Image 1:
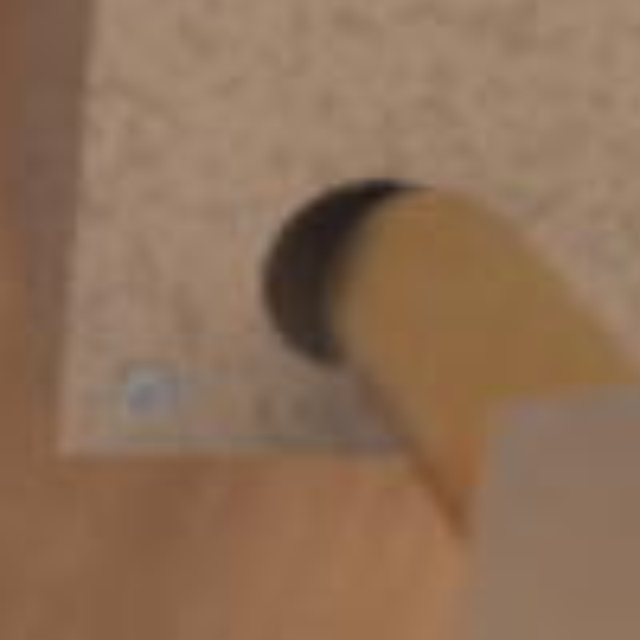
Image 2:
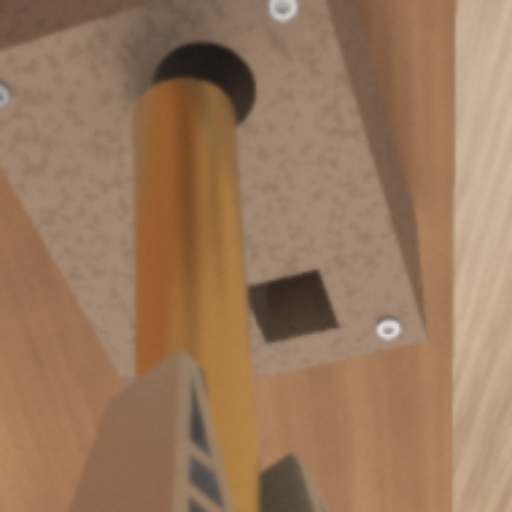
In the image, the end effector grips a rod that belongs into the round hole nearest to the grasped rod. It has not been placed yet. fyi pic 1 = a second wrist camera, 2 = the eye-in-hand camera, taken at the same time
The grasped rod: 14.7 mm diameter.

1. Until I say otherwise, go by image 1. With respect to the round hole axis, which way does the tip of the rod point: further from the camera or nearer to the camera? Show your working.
Tip at (431, 296)
10 mm back along its center line: (466, 342)
If it were straight, that would be at (465, 374)
The difference has a component of 27.4 px nearer to the camera
At about 12.8 px/mm, that's 27.4 / 12.8 = 2.1 mm
Its rear end leans asin(2.1 / 10) = 12° that way, so its tip points further from the camera
Answer: Further
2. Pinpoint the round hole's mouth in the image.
(370, 277)
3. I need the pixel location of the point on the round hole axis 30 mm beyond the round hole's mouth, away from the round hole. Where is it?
(472, 528)
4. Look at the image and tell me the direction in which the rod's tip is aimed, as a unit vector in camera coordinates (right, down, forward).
[-0.29, -0.41, 0.86]
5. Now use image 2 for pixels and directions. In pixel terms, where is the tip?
(184, 118)
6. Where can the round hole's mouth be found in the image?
(204, 90)
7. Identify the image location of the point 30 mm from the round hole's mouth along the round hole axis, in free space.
(188, 216)
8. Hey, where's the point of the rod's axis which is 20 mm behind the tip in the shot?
(188, 226)
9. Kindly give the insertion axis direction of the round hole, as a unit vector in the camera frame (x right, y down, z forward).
[0.06, -0.75, 0.66]
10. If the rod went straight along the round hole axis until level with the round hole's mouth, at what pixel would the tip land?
(186, 102)
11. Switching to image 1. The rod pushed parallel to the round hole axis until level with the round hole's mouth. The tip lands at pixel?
(417, 265)
